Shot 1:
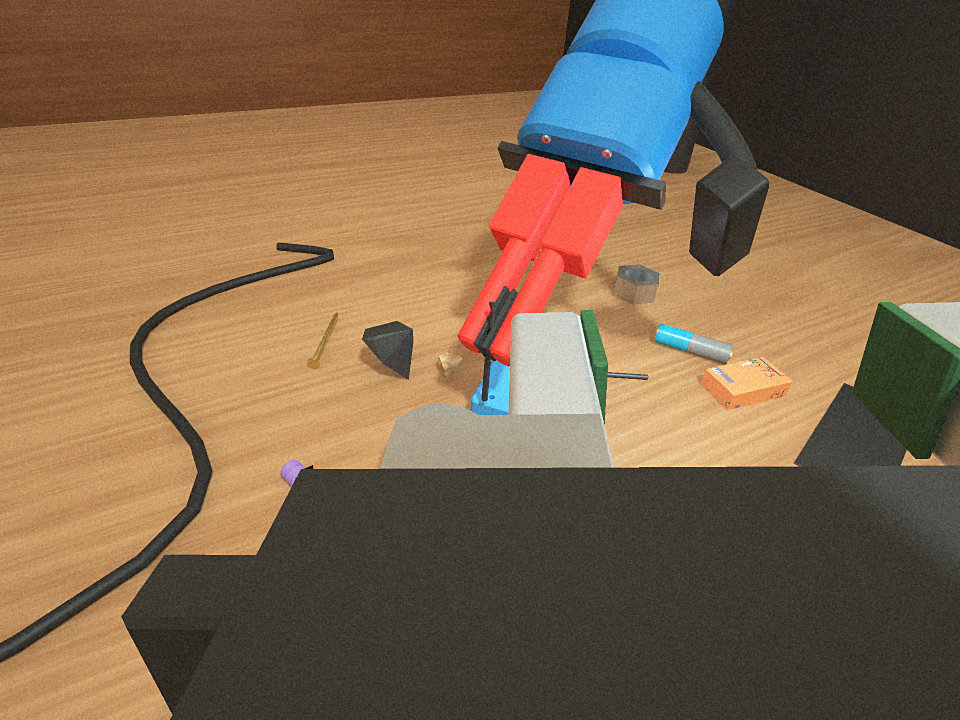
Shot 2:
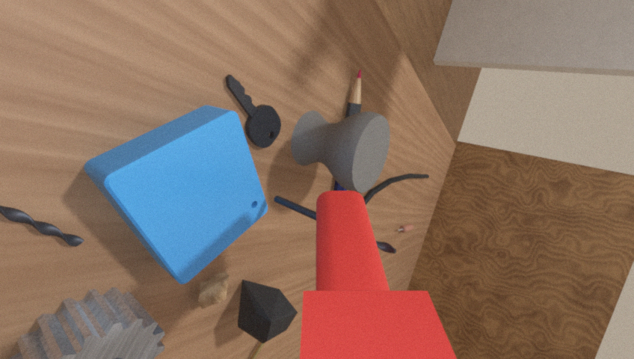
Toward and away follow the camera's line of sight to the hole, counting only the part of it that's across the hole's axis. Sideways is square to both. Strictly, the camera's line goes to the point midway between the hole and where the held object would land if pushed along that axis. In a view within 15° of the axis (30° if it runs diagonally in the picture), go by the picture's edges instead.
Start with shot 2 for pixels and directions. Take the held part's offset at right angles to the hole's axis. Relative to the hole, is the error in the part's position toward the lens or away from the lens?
Away from the lens
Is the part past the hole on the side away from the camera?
Yes
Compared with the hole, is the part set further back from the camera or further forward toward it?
Further back
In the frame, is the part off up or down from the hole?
up
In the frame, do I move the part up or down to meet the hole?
down
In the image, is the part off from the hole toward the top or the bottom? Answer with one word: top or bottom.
top
